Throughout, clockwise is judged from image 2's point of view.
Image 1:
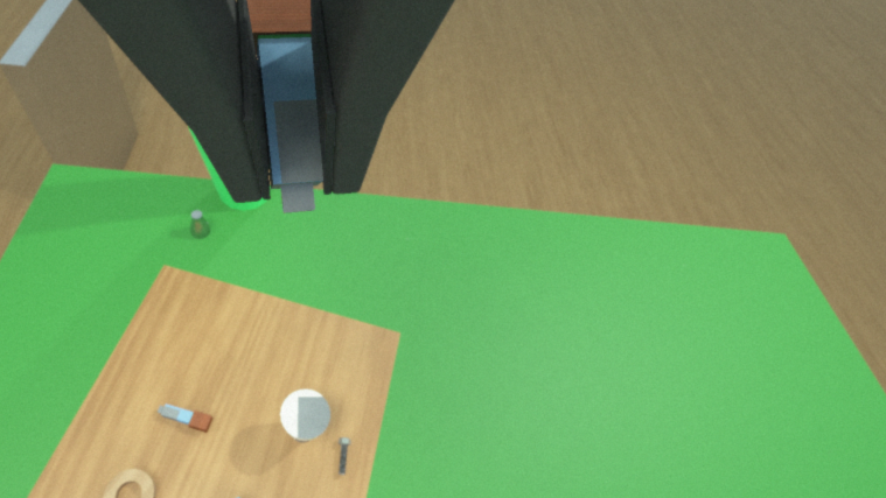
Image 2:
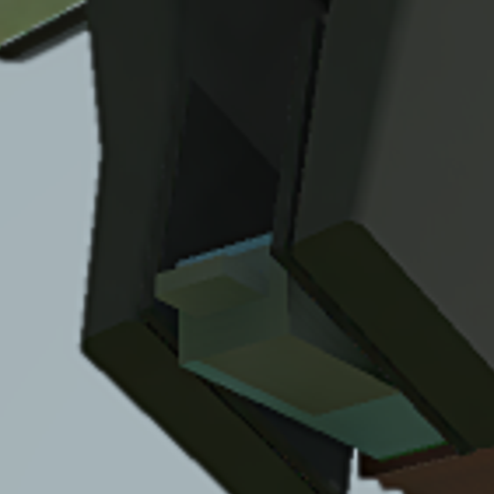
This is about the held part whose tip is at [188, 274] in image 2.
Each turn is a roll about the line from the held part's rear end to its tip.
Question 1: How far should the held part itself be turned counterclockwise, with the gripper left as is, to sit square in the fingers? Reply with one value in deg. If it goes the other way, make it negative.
+7
